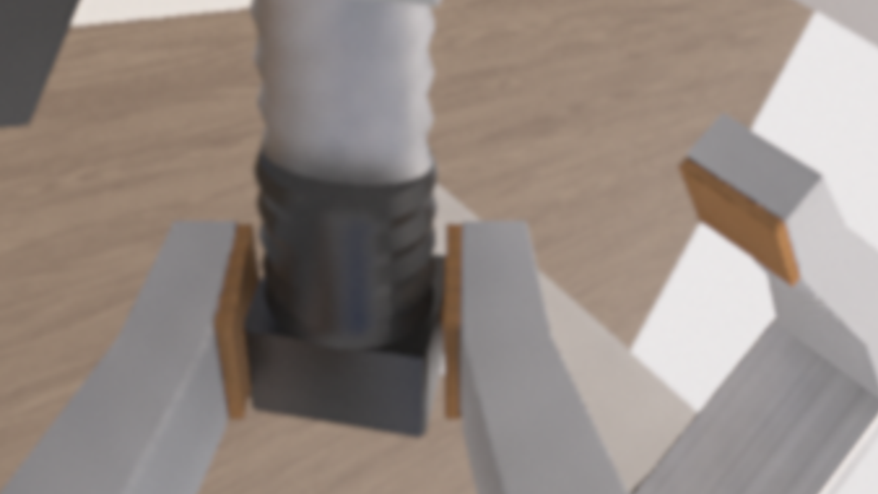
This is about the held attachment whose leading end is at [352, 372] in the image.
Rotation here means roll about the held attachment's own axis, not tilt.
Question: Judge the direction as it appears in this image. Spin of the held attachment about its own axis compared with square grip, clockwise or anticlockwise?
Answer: Clockwise

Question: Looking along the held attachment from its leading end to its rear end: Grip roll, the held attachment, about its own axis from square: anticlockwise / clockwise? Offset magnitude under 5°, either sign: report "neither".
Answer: Anticlockwise

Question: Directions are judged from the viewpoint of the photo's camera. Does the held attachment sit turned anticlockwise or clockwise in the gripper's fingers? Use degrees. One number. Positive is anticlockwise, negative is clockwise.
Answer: -9

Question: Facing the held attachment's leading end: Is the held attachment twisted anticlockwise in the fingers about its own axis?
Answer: Yes
